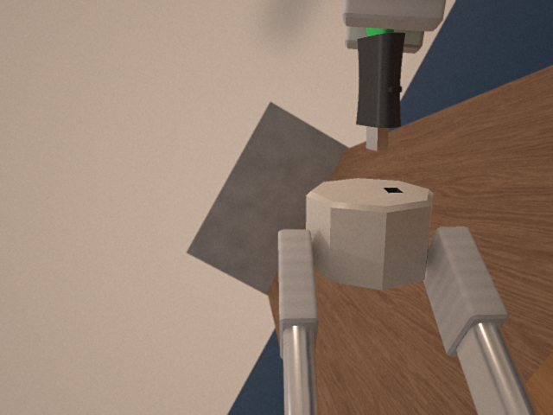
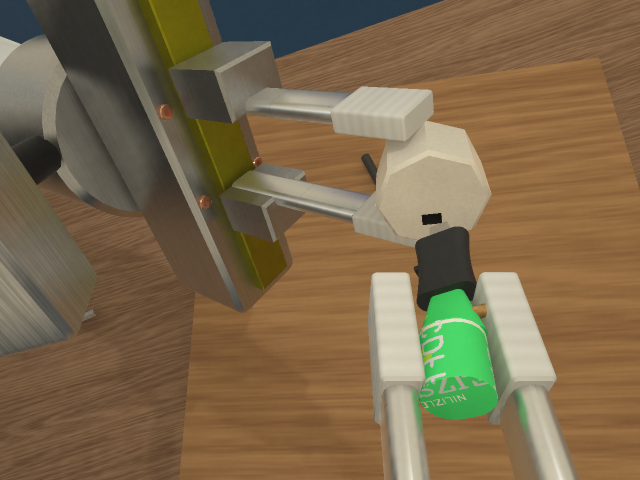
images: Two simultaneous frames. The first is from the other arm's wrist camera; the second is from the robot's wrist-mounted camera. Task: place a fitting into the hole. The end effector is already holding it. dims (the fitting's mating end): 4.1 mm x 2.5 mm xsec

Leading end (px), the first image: (376, 149)
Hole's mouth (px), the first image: (392, 190)
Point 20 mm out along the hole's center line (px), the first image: (399, 89)
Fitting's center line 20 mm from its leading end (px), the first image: (379, 44)
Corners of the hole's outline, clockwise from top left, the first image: (382, 187), (397, 187), (403, 192), (388, 193)
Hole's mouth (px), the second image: (431, 219)
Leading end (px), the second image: (440, 228)
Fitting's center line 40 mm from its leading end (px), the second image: (456, 384)
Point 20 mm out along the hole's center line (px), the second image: (439, 276)
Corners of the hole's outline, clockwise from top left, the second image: (421, 214), (441, 212), (442, 223), (422, 225)
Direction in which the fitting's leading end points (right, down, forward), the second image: [0.13, -0.60, 0.79]
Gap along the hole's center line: 8 mm
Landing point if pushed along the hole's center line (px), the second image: (437, 206)
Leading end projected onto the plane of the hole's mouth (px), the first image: (374, 189)
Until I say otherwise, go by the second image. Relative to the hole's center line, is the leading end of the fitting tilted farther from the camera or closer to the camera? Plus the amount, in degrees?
Farther, 2°
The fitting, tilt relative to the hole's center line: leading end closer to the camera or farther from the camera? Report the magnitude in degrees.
Farther, 2°
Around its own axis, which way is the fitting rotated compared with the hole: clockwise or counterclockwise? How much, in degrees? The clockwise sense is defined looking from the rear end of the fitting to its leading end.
Counterclockwise, 20°
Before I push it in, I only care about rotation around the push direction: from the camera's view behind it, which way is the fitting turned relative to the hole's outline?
Counterclockwise
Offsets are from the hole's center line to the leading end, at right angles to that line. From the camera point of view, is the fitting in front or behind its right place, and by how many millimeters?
In front, 3 mm
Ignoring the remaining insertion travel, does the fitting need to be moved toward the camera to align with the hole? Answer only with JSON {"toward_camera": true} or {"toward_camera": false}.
{"toward_camera": false}
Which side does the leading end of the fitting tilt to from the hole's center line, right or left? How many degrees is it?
Right, 1°
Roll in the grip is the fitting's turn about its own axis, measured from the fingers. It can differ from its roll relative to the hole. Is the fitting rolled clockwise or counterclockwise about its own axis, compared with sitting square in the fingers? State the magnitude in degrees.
Counterclockwise, 30°
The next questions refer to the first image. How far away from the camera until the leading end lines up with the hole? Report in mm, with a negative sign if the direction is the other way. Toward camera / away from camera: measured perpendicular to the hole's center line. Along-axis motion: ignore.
0
